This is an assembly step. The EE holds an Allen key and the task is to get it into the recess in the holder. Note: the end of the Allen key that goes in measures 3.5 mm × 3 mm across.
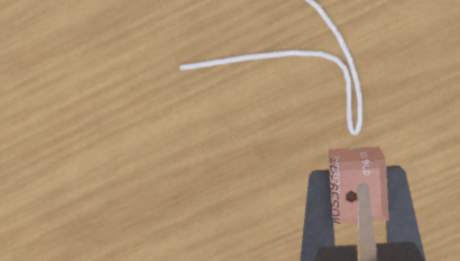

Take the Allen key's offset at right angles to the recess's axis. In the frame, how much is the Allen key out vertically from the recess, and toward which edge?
7 mm, toward the top edge
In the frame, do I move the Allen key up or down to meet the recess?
down
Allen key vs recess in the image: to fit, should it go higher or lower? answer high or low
low
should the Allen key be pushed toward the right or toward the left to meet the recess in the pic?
toward the left
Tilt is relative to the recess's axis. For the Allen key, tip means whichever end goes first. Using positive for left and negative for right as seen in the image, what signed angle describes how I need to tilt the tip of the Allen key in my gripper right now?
1.9°
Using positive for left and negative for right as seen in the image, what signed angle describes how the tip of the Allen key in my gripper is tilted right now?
-1.9°
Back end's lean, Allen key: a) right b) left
b
